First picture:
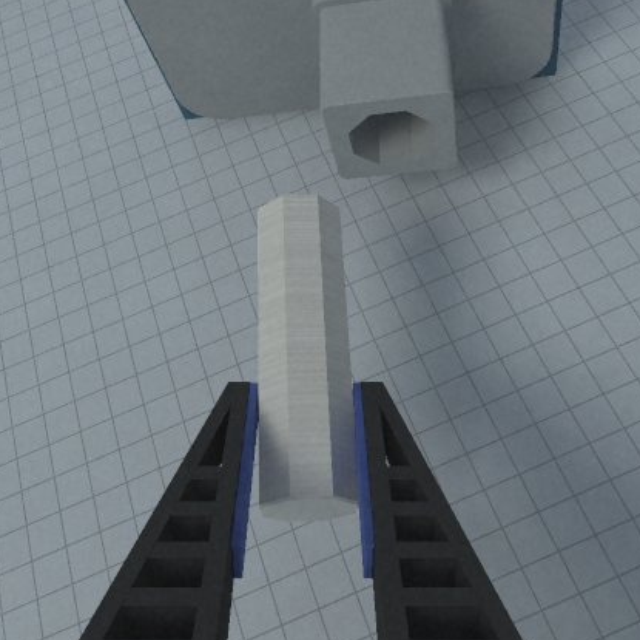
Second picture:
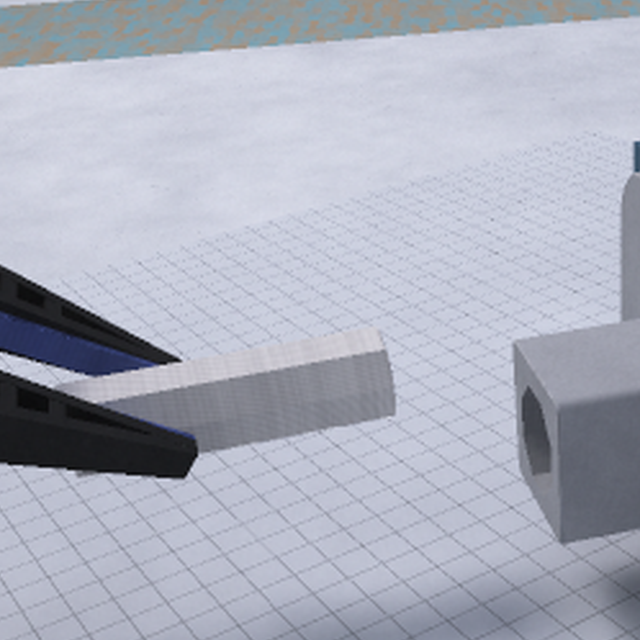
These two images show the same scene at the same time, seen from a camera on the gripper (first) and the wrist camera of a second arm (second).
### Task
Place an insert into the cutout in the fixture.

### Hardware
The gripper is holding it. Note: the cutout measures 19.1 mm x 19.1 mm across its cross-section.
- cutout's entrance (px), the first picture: [392, 139]
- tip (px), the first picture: [298, 215]
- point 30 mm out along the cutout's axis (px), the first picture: [400, 255]
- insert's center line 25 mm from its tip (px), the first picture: [302, 327]
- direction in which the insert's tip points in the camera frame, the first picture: [-0.04, -0.83, 0.55]
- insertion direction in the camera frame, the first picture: [0.00, -0.84, 0.54]
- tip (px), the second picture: [384, 372]
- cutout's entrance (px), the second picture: [536, 441]
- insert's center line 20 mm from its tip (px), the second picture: [279, 392]
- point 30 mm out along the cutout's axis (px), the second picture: [374, 471]
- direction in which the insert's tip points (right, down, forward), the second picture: [0.96, -0.22, 0.20]
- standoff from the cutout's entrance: 23 mm
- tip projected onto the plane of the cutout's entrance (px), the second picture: [505, 351]
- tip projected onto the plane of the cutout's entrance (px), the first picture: [299, 125]
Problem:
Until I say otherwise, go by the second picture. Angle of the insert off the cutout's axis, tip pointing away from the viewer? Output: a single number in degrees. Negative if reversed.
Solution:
+2
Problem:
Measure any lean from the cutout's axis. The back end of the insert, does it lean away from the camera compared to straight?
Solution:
No
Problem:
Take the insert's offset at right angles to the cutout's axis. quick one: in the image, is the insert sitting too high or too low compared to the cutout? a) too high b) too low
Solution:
a
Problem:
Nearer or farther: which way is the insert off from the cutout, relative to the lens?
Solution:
Farther
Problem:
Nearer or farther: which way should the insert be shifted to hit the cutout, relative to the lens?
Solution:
Nearer
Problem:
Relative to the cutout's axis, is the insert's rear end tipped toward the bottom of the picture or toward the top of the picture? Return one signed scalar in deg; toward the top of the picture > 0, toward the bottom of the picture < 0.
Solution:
-1
